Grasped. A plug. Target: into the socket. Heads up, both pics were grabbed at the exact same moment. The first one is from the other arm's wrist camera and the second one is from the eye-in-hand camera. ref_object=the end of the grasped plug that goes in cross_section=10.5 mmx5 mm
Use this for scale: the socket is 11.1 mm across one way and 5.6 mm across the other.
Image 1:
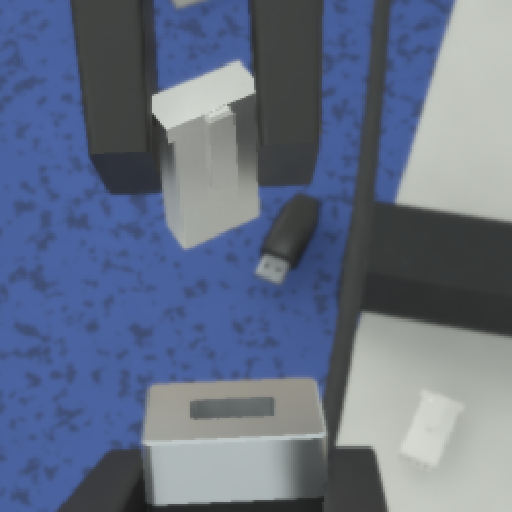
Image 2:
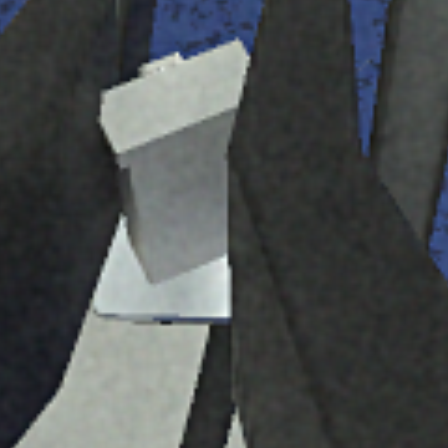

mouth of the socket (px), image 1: (233, 407)
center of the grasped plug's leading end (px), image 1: (213, 221)
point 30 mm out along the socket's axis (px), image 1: (221, 179)
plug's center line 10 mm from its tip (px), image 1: (208, 160)
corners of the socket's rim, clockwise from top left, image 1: (190, 400), (274, 396), (276, 415), (189, 419)
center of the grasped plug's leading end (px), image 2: (199, 239)
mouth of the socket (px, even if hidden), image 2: (217, 224)
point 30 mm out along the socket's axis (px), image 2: (175, 200)
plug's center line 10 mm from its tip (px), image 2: (189, 169)
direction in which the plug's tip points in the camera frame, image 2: [0.07, 0.63, 0.77]
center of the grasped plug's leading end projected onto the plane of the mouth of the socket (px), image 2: (231, 254)
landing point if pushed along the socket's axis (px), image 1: (222, 399)
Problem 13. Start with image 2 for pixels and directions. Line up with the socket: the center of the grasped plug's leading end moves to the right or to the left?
left
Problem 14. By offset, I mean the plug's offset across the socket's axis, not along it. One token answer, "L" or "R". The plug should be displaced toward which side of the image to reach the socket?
L
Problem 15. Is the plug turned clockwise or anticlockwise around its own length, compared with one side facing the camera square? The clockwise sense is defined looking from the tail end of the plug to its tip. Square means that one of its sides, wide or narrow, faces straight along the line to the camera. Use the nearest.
anticlockwise
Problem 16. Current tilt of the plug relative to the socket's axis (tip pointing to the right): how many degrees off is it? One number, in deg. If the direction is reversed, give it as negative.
-1
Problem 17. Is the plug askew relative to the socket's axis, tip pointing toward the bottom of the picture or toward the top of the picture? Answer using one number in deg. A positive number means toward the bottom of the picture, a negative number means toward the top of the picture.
29
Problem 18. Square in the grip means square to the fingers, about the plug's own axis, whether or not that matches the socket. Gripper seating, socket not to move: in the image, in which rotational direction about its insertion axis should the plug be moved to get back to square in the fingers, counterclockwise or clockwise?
Clockwise
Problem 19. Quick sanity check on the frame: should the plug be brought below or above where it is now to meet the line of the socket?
Above
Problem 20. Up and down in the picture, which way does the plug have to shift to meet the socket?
Up
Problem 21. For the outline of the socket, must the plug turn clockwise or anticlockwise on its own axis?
clockwise
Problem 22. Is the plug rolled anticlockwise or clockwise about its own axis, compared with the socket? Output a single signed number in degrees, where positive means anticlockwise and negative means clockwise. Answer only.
28
